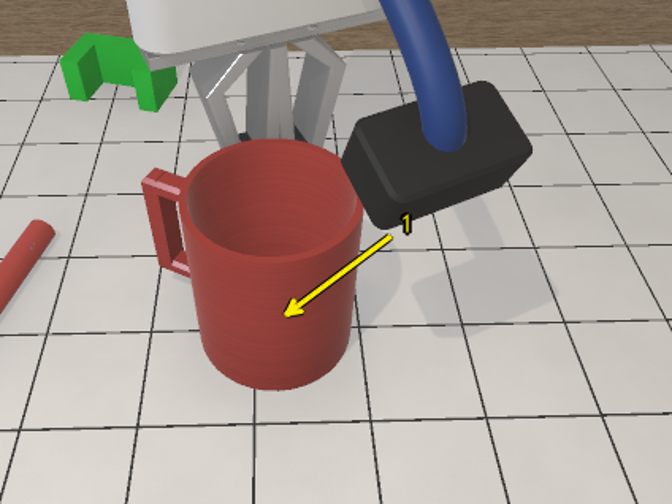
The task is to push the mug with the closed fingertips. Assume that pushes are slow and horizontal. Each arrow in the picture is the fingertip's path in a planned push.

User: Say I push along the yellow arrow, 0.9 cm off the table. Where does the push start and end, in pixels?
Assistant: From [389, 237] to [287, 313]

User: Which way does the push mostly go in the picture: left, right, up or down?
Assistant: left

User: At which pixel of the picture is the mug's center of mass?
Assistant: [263, 272]

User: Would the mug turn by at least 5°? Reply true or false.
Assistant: true
